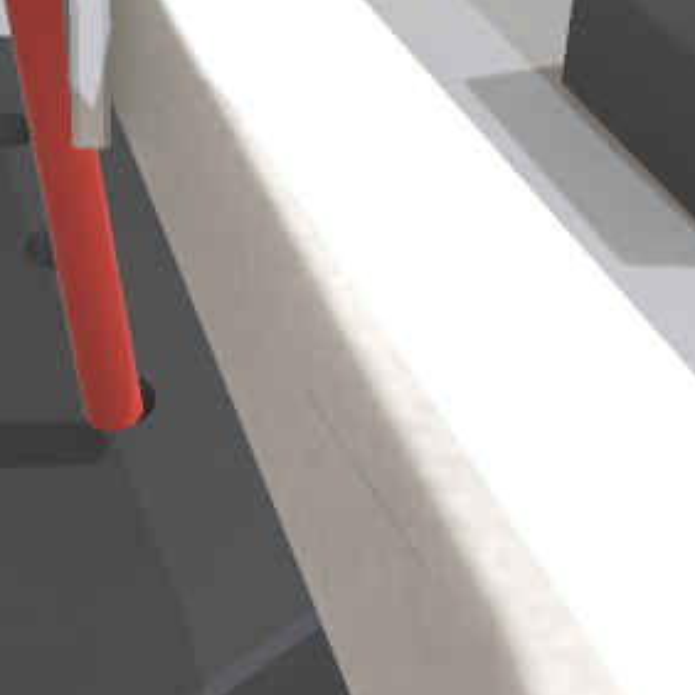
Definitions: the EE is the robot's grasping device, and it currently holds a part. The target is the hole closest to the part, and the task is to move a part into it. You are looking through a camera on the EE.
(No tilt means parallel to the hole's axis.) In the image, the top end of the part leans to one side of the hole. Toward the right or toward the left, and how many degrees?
Toward the left, 8°
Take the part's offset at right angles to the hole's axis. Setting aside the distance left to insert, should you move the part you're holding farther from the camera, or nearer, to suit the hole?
Farther
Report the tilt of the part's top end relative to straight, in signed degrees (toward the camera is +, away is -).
-3°
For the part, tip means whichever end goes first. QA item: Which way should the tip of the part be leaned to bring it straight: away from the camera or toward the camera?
The tip should be leaned 3° away from the camera.
